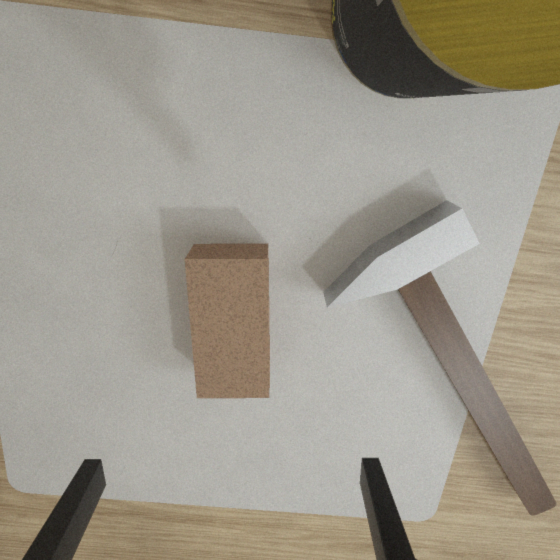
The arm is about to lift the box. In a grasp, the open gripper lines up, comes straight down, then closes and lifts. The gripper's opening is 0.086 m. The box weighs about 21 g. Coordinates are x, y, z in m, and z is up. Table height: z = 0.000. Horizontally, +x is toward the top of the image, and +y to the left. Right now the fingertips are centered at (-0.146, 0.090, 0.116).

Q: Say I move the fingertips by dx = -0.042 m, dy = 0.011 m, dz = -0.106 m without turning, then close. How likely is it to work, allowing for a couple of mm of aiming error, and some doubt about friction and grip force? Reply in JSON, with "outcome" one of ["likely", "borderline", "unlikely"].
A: {"outcome": "borderline"}

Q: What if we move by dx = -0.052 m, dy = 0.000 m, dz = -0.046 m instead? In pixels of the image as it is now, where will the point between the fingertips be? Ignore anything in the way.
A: (246, 480)
